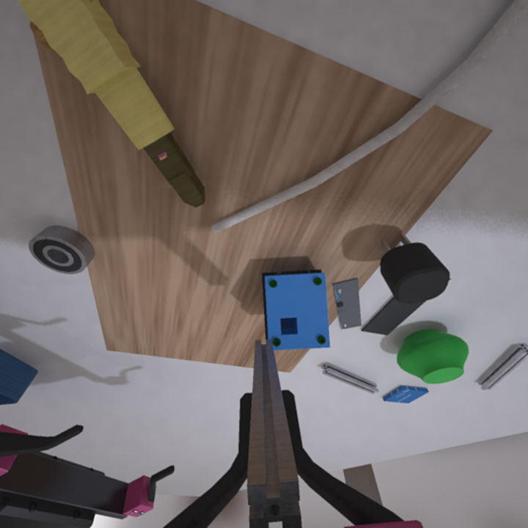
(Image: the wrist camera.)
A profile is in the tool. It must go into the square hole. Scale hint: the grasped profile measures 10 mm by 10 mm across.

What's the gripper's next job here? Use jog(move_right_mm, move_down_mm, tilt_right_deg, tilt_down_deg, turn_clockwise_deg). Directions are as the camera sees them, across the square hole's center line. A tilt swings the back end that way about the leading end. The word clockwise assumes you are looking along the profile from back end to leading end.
jog(16.3, -10.7, -3, 0, 1)
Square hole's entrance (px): [289, 326]
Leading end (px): [263, 347]
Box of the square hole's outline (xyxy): [280, 317, 297, 335]
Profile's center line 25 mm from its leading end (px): [264, 363]
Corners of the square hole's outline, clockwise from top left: [280, 318], [296, 317], [297, 334], [281, 335]
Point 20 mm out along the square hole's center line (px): [291, 333]
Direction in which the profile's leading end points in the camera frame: [-0.02, 0.04, 1.00]
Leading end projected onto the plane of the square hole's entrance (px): [264, 342]
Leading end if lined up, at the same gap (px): [290, 330]
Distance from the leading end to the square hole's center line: 19.5 mm
